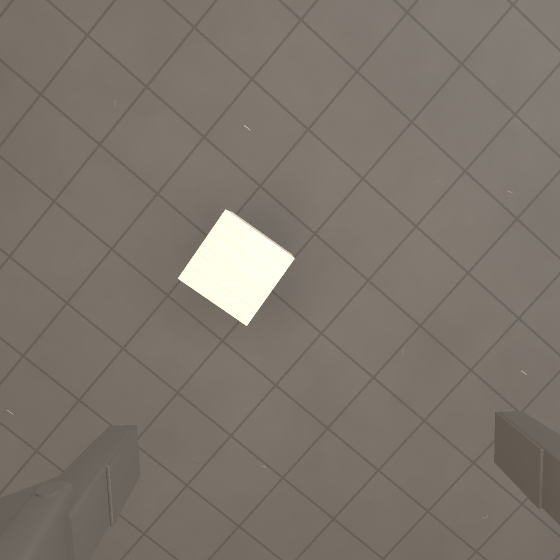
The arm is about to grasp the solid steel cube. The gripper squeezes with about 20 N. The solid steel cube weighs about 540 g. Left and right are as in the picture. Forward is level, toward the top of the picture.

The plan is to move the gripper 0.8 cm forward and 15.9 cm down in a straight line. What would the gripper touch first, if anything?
The table
